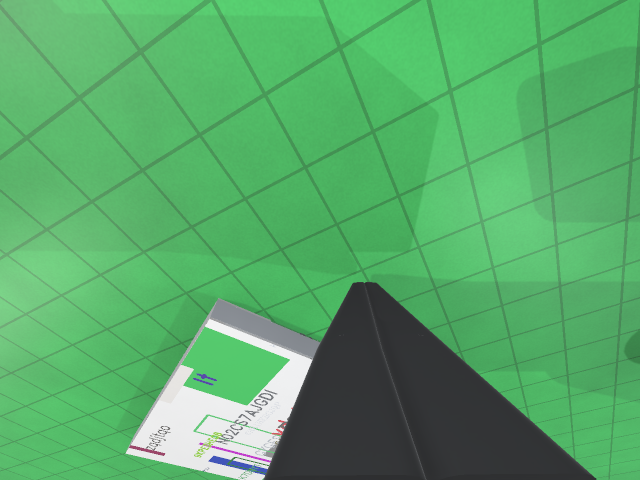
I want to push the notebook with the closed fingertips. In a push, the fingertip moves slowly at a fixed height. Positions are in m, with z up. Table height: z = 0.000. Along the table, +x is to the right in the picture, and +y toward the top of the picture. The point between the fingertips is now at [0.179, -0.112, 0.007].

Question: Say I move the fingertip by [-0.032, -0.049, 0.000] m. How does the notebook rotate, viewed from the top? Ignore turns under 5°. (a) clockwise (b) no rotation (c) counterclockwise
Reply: b
